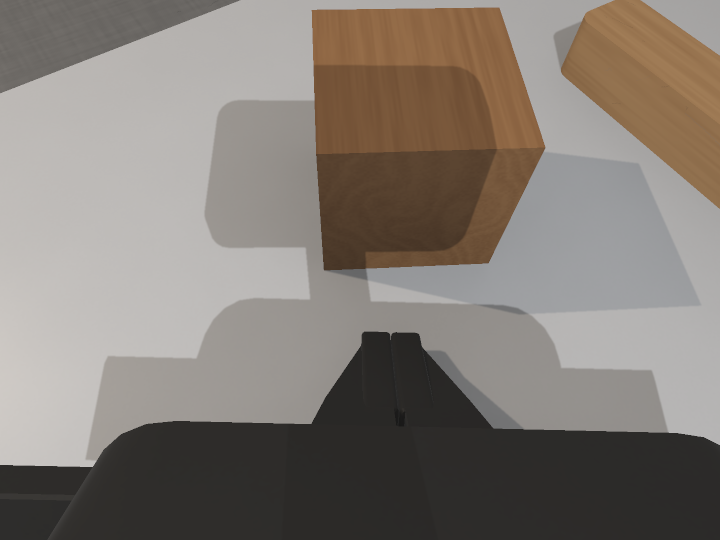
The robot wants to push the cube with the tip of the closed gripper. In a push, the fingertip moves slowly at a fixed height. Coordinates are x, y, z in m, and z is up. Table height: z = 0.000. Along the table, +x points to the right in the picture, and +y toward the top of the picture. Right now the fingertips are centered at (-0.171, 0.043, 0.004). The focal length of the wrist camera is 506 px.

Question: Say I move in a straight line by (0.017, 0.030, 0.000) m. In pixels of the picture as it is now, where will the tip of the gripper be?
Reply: (446, 242)

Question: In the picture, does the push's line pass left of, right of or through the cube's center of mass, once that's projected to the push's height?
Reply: Right of it

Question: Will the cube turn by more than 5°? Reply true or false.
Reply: true
